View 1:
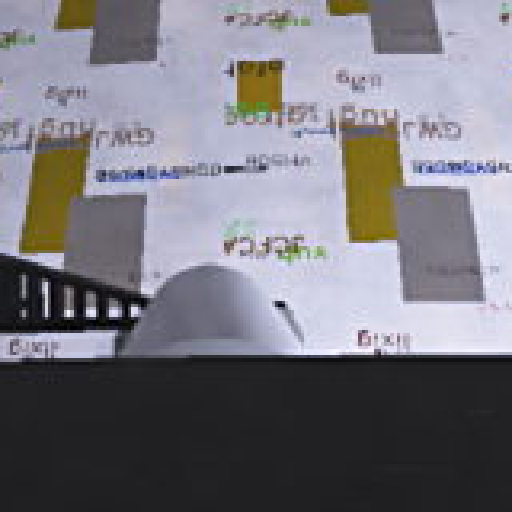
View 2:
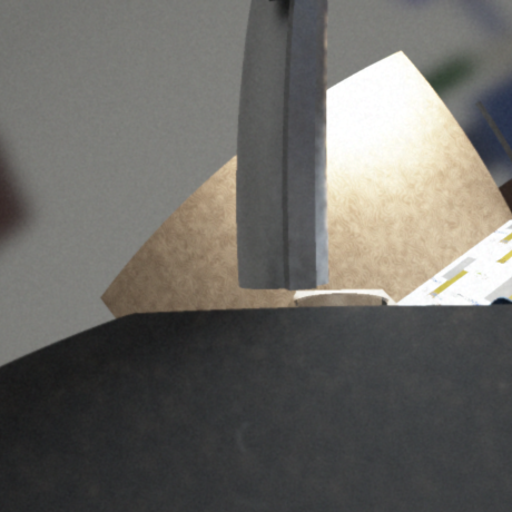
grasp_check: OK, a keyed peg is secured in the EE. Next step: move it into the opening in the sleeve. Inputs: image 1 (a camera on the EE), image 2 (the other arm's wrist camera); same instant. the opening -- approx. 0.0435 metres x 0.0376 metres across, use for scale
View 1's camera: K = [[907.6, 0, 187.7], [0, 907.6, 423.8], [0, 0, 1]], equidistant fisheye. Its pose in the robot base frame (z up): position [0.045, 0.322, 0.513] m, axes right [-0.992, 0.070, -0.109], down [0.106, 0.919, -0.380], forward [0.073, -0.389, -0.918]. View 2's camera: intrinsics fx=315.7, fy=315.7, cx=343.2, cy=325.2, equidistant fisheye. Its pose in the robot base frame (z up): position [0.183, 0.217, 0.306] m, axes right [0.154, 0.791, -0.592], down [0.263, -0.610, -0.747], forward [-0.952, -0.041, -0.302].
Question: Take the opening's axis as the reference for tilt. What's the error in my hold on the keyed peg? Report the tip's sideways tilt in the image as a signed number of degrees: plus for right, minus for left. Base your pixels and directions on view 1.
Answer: -2°
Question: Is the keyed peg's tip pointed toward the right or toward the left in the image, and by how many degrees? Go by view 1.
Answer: Toward the left, 2°
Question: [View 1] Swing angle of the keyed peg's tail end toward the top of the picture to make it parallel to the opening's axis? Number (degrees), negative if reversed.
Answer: 0
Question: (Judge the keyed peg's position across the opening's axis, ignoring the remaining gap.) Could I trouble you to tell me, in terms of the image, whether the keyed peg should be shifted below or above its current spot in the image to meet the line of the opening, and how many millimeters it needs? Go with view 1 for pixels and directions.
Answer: Below, 23.6 mm
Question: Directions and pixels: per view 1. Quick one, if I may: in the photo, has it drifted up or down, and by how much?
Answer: Up, 23.6 mm
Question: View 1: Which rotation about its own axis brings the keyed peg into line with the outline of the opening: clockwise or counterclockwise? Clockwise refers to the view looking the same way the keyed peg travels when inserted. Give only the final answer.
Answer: clockwise
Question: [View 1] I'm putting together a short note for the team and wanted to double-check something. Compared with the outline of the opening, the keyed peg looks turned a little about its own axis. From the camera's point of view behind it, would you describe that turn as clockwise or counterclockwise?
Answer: Counterclockwise
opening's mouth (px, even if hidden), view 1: (209, 410)
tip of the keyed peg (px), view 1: (210, 332)
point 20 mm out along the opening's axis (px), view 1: (207, 426)
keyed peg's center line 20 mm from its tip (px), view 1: (210, 343)
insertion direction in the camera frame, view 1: [0.05, -0.24, 0.97]
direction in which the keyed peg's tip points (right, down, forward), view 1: [0.02, -0.24, 0.97]
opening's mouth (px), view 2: (341, 300)
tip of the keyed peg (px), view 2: (283, 283)
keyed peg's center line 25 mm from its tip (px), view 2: (282, 222)
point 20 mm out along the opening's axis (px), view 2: (341, 251)
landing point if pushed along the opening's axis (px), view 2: (284, 301)
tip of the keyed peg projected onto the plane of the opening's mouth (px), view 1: (211, 328)
